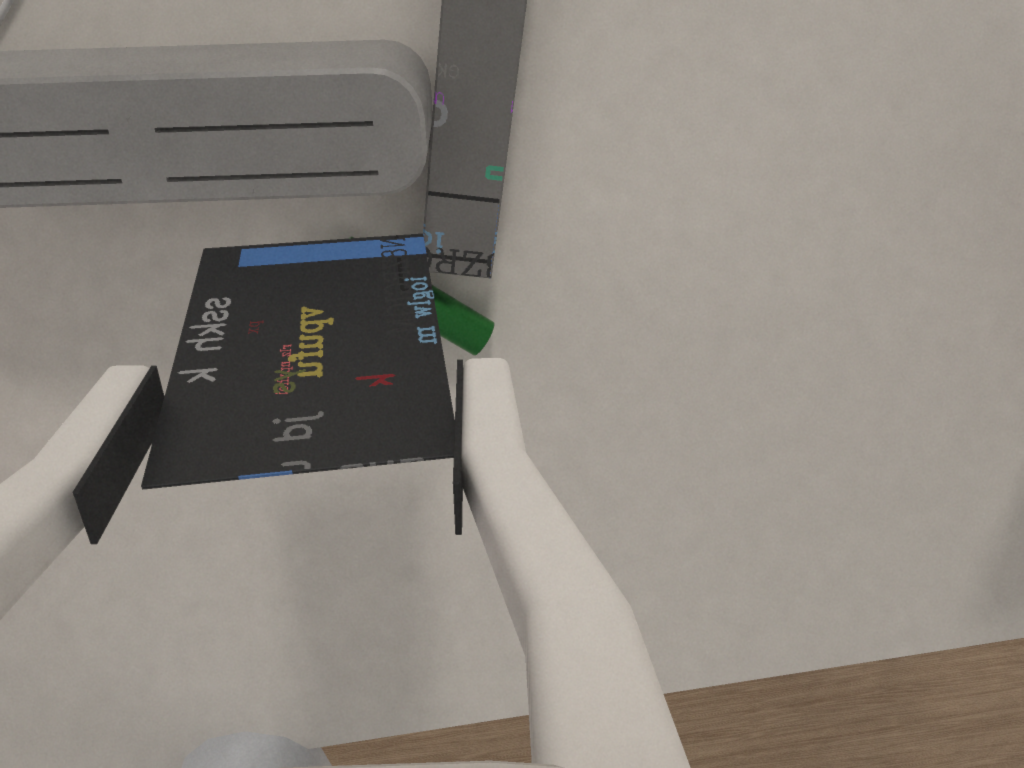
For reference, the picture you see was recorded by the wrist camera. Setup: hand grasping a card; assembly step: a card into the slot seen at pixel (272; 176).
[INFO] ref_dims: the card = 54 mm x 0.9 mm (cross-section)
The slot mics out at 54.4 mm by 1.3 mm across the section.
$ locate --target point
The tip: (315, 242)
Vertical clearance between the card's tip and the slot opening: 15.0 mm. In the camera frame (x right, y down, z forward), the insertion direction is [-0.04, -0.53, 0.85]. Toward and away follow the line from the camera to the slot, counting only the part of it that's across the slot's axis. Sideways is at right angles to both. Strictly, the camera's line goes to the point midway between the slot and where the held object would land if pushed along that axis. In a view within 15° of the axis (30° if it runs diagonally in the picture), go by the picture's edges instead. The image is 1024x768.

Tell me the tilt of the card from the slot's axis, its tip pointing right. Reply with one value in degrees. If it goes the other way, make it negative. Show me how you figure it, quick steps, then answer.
Tip at (315, 242)
50 mm back along its center line: (310, 354)
If it were straight, that would be at (276, 338)
The difference has a component of 37.6 px right
At about 5.05 px/mm, that's 37.6 / 5.05 = 7.4 mm
Its rear end leans asin(7.4 / 50) = 9° that way, so its tip points left
Final answer: -9

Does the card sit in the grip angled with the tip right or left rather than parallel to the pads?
left

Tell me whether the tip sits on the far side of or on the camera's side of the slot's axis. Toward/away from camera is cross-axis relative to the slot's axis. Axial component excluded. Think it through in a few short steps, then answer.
Tip at (315, 242), slot at (272, 176)
Gap along the axis ≈ 15.0 mm
Pushed straight in, it lands at (324, 220)
Its miss has a component of 14.6 px away from the camera
Scale that way ≈ 3.54 px/mm
Offset = 14.6 / 3.54 = 4.1 mm
Final answer: far side

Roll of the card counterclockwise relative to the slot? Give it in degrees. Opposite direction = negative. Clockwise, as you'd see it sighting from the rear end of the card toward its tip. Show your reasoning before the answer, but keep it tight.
Across its tip, its midline runs from (209, 249) to (417, 235)
Matched to the slot, that would run from (210, 250) to (417, 233)
So it's rolled about 1° clockwise
Final answer: -1
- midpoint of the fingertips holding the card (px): (311, 385)
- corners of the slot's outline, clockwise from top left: (170, 177), (374, 170), (374, 175), (171, 181)
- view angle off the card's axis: 27 degrees
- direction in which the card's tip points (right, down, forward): [-0.16, -0.59, 0.79]
